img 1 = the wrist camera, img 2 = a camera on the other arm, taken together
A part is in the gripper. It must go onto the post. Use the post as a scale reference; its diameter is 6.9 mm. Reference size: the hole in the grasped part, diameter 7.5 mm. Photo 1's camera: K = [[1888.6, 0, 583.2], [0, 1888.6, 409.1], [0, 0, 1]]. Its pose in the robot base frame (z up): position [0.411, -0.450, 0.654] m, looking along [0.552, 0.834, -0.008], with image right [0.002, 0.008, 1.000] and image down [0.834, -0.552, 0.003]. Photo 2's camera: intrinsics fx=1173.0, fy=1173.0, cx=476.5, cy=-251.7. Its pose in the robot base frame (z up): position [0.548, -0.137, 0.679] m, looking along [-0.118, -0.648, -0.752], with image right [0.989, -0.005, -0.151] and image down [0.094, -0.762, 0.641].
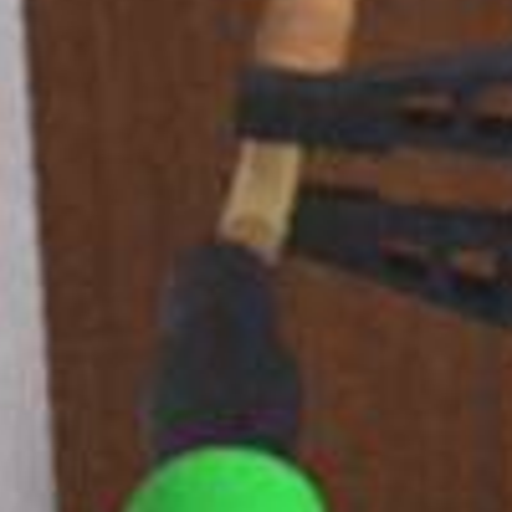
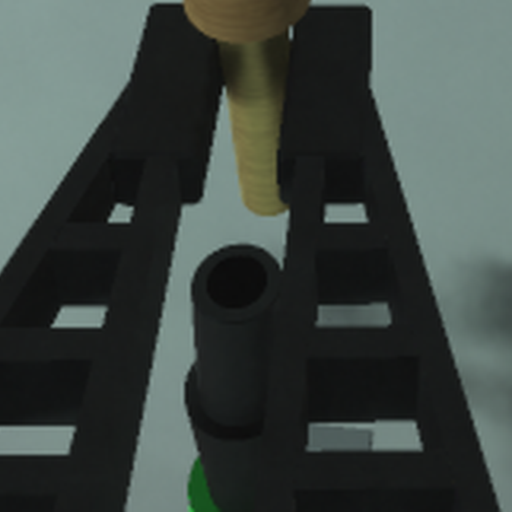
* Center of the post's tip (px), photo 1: (249, 241)
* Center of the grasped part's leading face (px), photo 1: (220, 286)
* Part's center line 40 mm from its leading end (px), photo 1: (223, 494)
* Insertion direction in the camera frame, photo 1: [-0.04, -0.51, 0.86]
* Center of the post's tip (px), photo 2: (271, 188)
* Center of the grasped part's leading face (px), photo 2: (237, 281)
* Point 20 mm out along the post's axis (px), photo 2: (281, 277)
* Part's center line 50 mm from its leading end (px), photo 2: (244, 494)
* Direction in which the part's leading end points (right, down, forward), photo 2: [0.08, -0.86, -0.51]
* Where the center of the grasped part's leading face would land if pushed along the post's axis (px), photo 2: (220, 181)
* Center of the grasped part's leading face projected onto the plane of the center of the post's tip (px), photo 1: (246, 194)
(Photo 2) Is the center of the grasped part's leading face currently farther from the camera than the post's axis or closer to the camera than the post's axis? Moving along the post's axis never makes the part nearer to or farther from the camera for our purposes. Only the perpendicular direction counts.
Farther
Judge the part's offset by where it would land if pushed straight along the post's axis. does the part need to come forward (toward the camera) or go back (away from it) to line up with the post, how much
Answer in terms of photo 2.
forward, 2 mm
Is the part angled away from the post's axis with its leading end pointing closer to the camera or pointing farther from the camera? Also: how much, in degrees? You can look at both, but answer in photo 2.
Farther, 6.7°
